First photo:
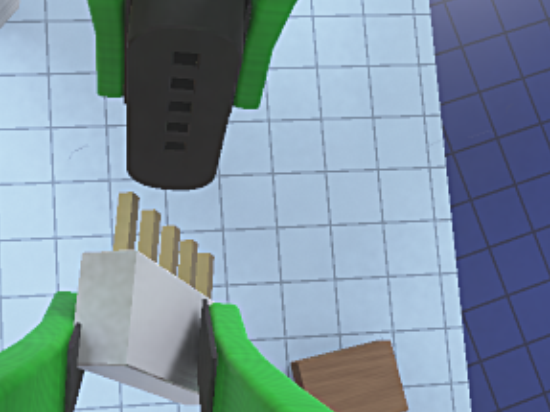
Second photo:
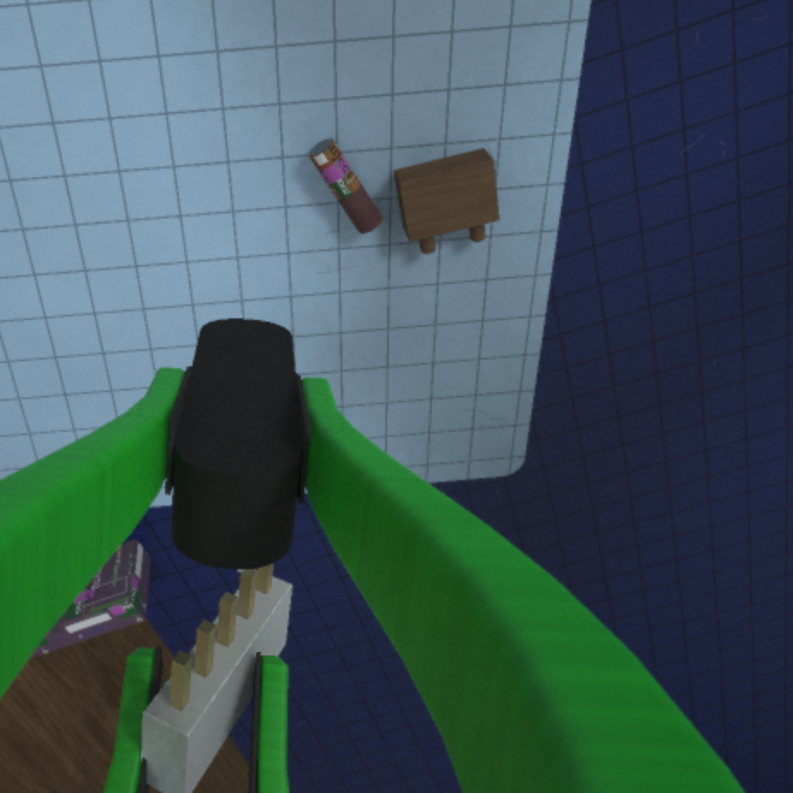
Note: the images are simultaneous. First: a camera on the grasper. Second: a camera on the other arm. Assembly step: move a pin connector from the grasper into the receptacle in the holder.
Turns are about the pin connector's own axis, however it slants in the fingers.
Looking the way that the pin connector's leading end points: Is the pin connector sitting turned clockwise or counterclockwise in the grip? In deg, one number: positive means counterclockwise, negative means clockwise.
26

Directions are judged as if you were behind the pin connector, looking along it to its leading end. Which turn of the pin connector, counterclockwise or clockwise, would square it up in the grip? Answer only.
Clockwise

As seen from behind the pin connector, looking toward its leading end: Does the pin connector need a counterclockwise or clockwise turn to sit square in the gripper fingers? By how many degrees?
Clockwise, 26°
